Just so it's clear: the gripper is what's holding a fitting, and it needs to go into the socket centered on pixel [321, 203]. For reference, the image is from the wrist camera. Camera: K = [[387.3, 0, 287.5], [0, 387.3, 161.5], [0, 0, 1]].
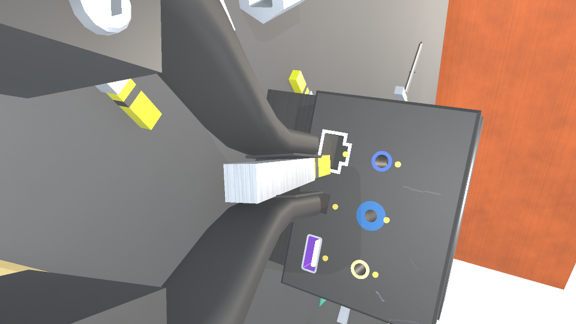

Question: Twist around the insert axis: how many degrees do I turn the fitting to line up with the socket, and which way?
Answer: 11.6°, clockwise
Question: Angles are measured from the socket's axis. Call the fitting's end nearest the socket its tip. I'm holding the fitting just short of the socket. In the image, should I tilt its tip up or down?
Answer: Down
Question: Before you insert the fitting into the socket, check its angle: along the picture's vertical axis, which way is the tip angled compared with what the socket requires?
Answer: Up
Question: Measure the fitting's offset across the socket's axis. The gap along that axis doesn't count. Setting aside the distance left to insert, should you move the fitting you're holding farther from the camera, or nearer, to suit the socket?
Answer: Farther
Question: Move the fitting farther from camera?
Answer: Yes
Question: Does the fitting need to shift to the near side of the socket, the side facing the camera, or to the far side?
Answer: far
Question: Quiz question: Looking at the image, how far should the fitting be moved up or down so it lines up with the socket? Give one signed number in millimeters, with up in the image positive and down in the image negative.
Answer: -13.0 mm
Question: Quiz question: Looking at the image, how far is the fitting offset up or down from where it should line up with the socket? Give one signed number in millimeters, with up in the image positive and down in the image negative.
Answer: +13.0 mm
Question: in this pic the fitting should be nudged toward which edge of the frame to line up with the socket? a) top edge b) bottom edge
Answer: b
